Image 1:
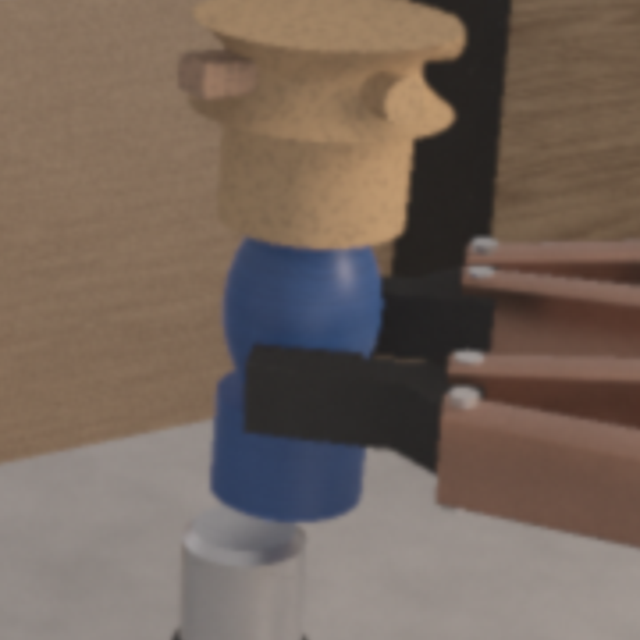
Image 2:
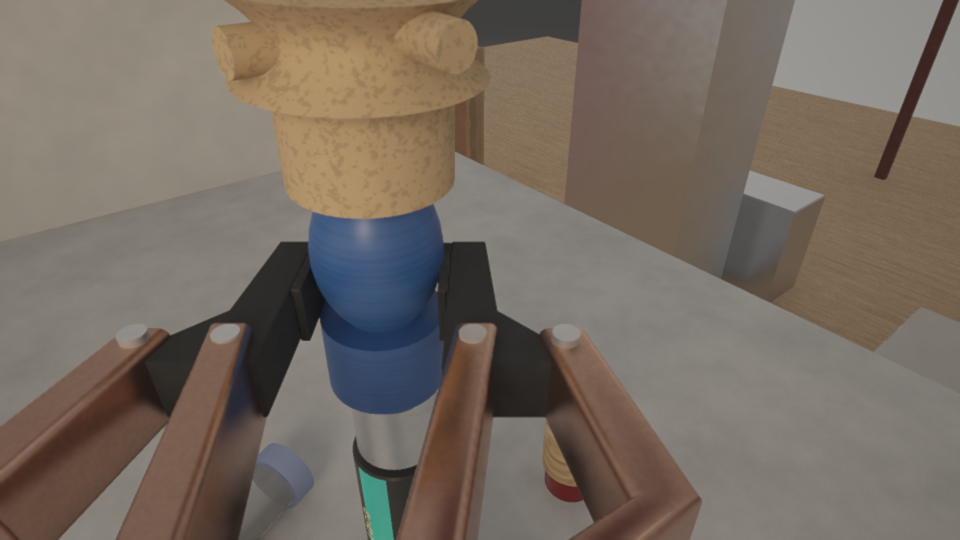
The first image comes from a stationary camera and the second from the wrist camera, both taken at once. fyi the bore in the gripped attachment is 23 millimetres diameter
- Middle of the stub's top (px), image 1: (244, 527)
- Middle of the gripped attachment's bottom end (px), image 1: (284, 490)
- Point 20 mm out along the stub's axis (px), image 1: (248, 426)
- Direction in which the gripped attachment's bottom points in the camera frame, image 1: [-0.04, 0.91, 0.42]
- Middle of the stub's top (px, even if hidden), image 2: (392, 376)
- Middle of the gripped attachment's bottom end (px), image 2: (387, 371)
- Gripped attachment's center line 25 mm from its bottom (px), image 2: (380, 287)
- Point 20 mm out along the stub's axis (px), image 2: (385, 313)
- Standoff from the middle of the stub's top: 8 mm
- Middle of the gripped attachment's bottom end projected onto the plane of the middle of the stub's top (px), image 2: (390, 395)
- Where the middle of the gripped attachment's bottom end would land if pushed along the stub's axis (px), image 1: (283, 529)
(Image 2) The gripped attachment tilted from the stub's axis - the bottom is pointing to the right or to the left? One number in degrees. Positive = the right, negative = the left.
-1
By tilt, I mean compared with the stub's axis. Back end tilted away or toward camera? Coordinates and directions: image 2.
toward
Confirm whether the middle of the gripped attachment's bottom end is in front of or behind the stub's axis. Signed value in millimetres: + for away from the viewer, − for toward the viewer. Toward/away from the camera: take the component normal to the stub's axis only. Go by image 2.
-7
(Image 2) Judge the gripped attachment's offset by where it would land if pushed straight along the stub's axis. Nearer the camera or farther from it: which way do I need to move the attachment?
Farther from it.
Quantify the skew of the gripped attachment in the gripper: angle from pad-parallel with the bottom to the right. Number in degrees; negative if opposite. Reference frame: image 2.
-2
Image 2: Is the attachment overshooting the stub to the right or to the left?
left
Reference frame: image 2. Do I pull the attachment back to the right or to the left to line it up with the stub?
right
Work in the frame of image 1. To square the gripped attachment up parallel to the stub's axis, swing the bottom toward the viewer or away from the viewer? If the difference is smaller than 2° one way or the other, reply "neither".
neither
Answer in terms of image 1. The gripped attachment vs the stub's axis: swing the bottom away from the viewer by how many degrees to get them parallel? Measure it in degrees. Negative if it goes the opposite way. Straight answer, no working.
1
